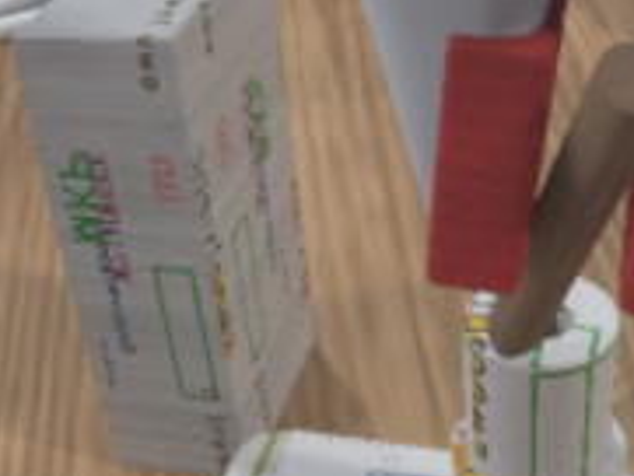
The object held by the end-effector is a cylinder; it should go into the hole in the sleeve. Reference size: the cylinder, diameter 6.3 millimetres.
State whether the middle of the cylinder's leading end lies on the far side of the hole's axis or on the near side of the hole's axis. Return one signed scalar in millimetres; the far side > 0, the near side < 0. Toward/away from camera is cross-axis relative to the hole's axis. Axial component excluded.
-7.2
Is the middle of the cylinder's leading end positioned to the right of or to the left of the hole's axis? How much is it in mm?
left, 3.5 mm
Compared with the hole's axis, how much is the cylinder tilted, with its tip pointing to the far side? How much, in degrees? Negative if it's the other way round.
28.2
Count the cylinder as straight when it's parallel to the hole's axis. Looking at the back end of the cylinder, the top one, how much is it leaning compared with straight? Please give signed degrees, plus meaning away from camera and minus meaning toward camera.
-28.2°
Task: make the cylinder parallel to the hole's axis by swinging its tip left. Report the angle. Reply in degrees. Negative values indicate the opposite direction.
-10.7
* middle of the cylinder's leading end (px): [508, 340]
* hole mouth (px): [541, 315]
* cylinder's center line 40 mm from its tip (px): [600, 153]
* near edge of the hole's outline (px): [541, 336]
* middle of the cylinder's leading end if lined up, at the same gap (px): [541, 299]
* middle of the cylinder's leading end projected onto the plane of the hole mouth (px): [508, 356]
